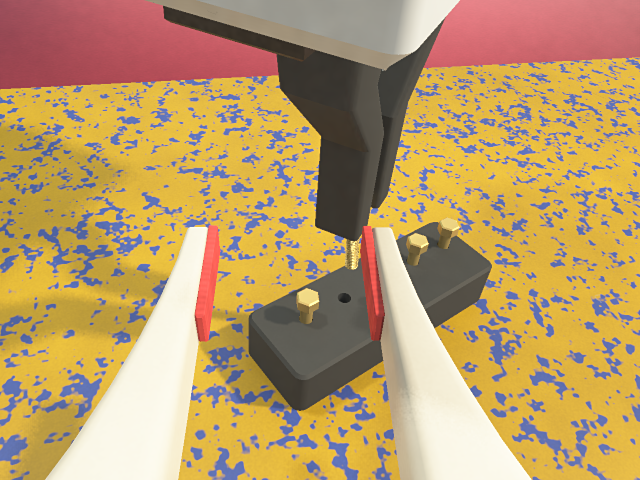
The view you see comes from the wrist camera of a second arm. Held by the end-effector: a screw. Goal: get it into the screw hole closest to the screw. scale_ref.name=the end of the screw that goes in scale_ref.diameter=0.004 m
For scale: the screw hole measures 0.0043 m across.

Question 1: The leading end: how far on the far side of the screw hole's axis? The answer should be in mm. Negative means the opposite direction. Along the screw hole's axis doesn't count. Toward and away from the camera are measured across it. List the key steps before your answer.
Leading end at (351, 265), screw hole at (344, 297)
Gap along the axis ≈ 15.3 mm
Pushed straight in, it lands at (345, 299)
Its miss has a component of 1.0 px to the near side
Scale that way ≈ 2.34 px/mm
Offset = 1.0 / 2.34 = 0.4 mm
=> -0.4
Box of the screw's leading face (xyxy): [344, 260, 358, 270]
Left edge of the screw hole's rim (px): (337, 296)
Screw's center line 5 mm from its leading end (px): (352, 253)
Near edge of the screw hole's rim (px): (343, 302)
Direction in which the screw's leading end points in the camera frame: [0.00, 0.72, 0.69]
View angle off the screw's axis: 44 degrees
